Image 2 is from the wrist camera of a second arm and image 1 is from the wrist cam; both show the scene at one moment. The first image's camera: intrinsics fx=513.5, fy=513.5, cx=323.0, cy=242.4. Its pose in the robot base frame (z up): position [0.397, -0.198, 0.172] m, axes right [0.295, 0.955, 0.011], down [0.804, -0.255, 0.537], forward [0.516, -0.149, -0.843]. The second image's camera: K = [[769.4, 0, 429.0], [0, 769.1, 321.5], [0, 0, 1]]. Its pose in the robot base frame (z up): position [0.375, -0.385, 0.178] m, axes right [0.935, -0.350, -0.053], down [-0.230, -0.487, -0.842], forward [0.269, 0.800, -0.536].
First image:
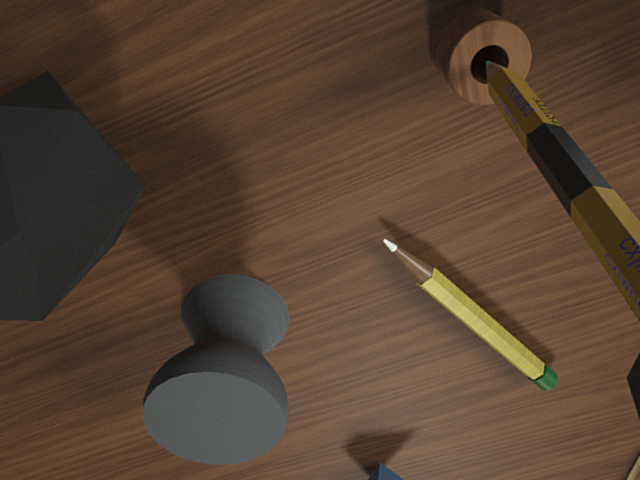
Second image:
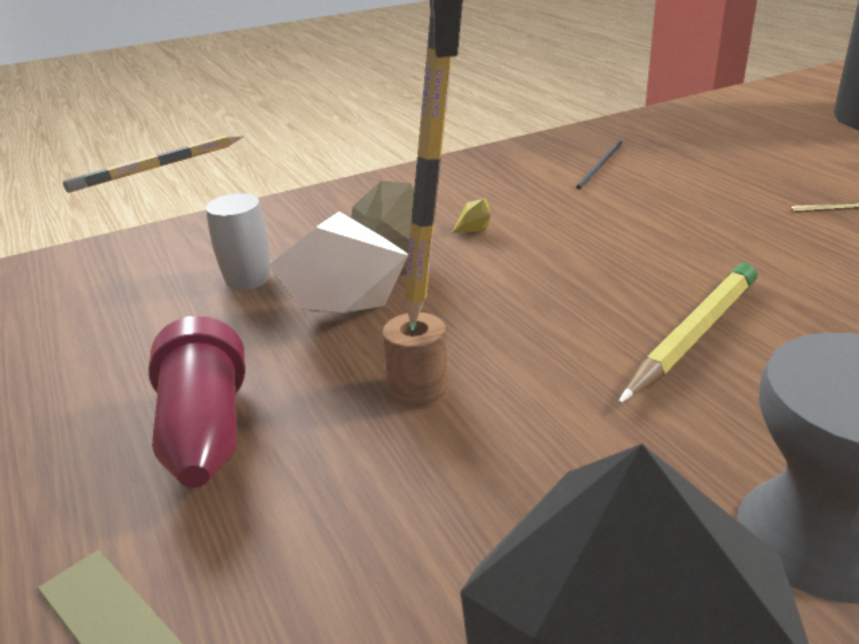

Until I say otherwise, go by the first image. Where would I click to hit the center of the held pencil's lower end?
(487, 62)

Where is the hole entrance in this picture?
(489, 64)

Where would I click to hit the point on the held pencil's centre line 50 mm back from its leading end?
(560, 161)

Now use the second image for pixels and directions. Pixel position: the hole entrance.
(414, 328)

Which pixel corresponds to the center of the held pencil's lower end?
(412, 329)

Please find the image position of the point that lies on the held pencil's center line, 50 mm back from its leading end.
(425, 197)

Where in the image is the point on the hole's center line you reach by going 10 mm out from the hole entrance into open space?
(412, 304)

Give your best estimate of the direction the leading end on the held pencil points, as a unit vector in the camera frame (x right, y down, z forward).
[-0.10, 0.87, 0.49]

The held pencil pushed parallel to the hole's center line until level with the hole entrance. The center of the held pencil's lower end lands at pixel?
(412, 329)

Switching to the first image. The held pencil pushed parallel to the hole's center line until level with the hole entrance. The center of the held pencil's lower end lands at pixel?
(487, 62)

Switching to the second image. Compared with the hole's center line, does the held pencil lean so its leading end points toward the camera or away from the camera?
toward

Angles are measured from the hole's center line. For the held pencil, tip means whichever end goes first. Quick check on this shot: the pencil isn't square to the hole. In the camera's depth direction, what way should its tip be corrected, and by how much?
Away from the camera, 2°

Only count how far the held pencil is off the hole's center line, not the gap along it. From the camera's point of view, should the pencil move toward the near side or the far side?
Toward the far side.

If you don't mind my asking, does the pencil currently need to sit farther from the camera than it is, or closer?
farther

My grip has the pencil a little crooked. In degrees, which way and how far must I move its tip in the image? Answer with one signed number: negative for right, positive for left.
-9°
